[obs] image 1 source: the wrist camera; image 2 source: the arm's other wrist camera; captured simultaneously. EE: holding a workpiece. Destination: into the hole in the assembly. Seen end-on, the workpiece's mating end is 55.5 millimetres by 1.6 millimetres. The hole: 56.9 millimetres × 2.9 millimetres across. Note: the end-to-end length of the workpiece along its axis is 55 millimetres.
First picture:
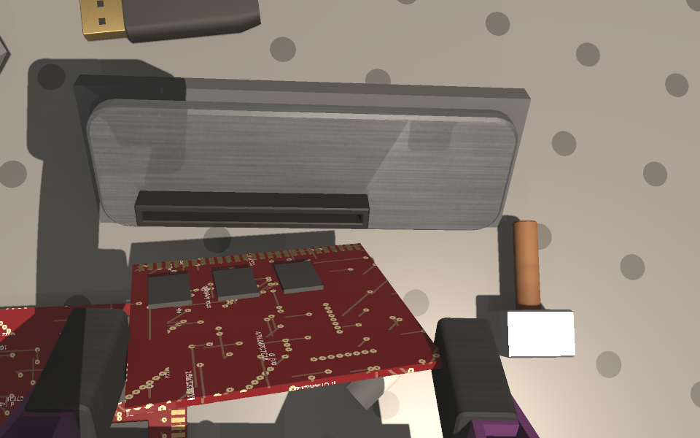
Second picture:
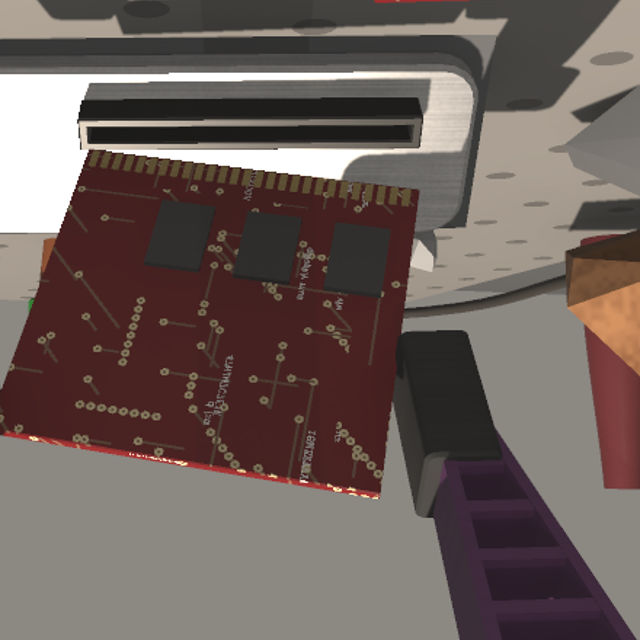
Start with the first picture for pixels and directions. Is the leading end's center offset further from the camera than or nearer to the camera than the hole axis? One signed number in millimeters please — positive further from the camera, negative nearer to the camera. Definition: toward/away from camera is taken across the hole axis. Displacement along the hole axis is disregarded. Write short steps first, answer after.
The first picture: leading end at (251, 256), hole at (254, 218)
The second picture: leading end at (250, 171), hole at (249, 134)
Let g be the gap along the axis, d the offset away from the first picture's camera, and s the offset to the right in the first picture
s ≈ 0.2 mm
In the first picture it looks 9.3 mm out along the axis: 0.6 g + 0.8 d = 9.3
In the second picture it looks 6.0 mm out along the axis: 0.51 g - 0.85 d - 0.11 s = 6.0
Solving: g = 13.9 mm, d = 1.2 mm
Answer: 1.2

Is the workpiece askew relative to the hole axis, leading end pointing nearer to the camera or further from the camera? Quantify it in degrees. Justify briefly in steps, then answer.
Leading end at (251, 256)
50 mm back along its center line: (290, 370)
If it were straight, that would be at (236, 429)
The difference has a component of 49.5 px nearer to the camera
At about 3.56 px/mm, that's 49.5 / 3.56 = 13.9 mm
Its back end leans asin(13.9 / 50) = 16° that way, so its leading end points further from the camera
Answer: further, 16°

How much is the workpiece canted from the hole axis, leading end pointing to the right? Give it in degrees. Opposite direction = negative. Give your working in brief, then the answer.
Leading end at (251, 256)
50 mm back along its center line: (290, 370)
If it were straight, that would be at (236, 429)
The difference has a component of 47.4 px to the right
At about 5.56 px/mm, that's 47.4 / 5.56 = 8.5 mm
Its back end leans asin(8.5 / 50) = 10° that way, so its leading end points to the left
Answer: -10

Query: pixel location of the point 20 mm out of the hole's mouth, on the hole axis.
(249, 268)

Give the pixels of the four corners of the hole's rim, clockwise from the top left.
(141, 212), (362, 215), (361, 223), (143, 221)

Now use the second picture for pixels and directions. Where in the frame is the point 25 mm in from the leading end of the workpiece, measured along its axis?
(221, 290)

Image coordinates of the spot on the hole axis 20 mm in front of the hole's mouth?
(251, 198)

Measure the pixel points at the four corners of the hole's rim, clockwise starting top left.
(88, 128), (412, 126), (410, 140), (89, 142)

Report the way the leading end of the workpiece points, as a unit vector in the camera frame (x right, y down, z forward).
[0.21, -0.80, 0.57]

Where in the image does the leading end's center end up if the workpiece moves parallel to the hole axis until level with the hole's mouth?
(249, 128)

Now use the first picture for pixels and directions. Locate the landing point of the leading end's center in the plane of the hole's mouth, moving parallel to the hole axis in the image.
(254, 222)
